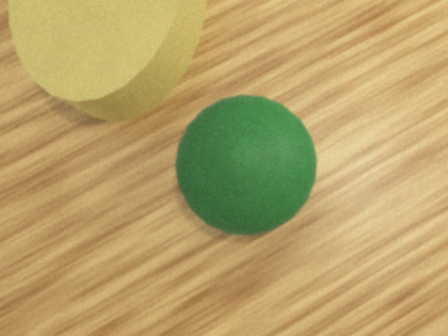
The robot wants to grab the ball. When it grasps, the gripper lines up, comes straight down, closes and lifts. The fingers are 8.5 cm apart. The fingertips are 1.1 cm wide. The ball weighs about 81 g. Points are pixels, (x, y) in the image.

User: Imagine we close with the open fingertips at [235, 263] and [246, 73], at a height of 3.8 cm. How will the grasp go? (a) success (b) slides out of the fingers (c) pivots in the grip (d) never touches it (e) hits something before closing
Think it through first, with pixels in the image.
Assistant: Way in: clear.
The fingers overlap it by 2.5 cm from their tips.
Width at the pads: 6.1 cm
Once gripped, the pads press on it about 10° from head-on.
Weight: about 81 g
Center of mass: [247, 164], 0.2 cm horizontally from the middle of where it's gripped
The pads can hold that.
Answer: a
